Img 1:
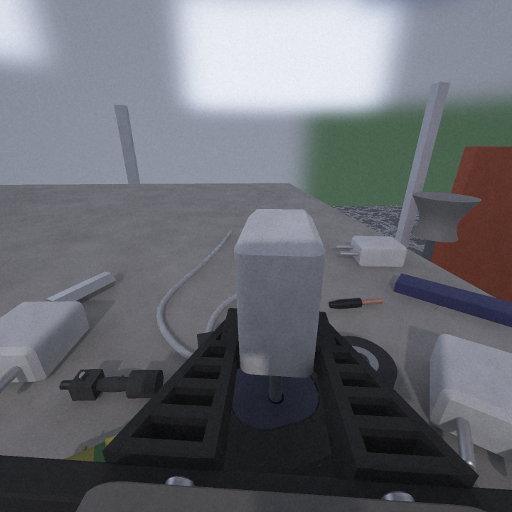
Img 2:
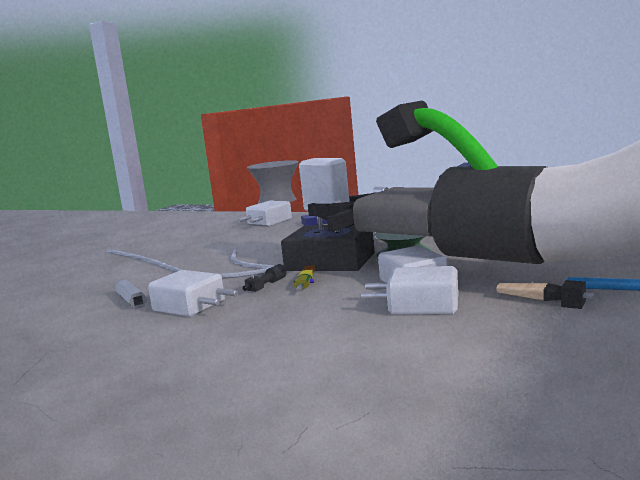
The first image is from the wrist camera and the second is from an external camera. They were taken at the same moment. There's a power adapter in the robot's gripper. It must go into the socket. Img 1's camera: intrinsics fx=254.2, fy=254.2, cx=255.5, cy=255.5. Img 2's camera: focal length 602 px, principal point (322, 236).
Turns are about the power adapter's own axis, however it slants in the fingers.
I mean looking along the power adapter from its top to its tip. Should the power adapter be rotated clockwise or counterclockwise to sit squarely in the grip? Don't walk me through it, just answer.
Counterclockwise
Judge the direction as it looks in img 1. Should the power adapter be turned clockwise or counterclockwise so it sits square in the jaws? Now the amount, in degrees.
Counterclockwise, 2 degrees
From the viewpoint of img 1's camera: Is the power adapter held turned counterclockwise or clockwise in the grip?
Clockwise
